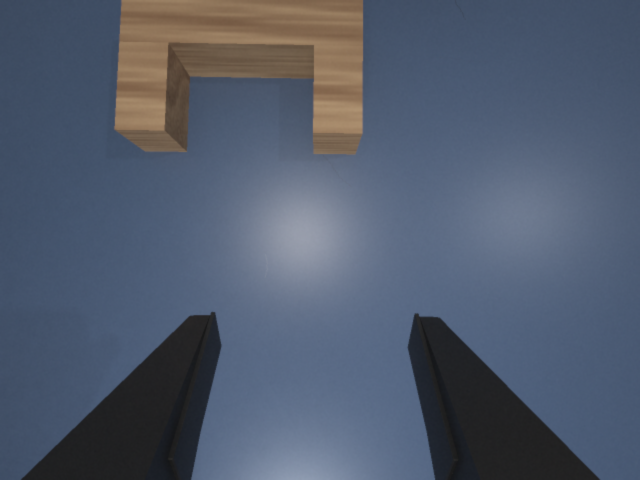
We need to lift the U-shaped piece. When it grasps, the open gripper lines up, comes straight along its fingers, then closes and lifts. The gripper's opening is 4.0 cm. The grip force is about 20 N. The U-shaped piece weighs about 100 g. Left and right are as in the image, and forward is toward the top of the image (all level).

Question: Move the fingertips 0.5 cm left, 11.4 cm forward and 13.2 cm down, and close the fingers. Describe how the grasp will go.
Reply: A finger hits the U-shaped piece on the way in.
